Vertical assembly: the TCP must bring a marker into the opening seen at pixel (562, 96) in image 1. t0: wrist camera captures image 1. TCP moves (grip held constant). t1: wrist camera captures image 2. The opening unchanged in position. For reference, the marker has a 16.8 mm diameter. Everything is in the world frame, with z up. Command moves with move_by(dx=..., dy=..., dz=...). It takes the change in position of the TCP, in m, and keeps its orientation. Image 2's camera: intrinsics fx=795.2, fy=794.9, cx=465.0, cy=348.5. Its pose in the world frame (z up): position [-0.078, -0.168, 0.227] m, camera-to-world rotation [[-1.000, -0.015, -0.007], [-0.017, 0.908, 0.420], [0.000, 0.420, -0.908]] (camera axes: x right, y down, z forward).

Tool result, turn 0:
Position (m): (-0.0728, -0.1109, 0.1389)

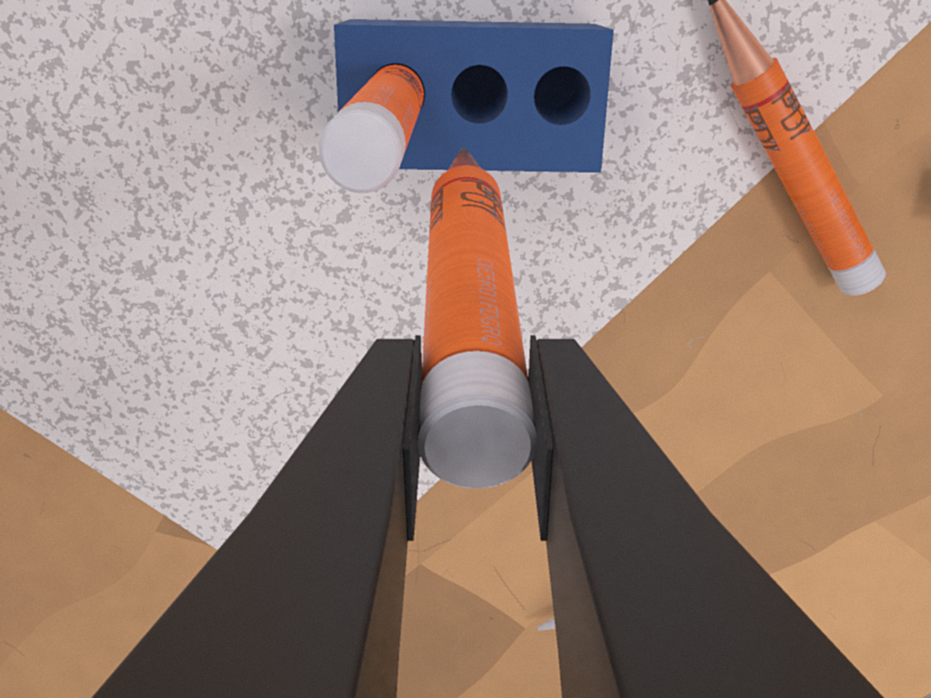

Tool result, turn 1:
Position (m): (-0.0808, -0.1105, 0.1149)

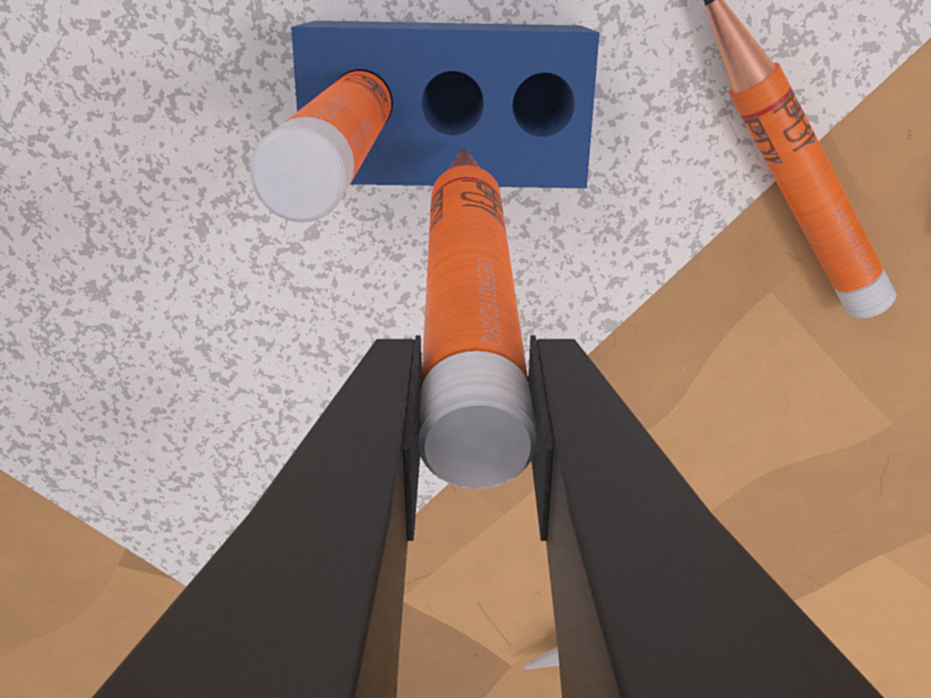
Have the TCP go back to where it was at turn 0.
move_by(dx=0.0080, dy=-0.0004, dz=0.0240)
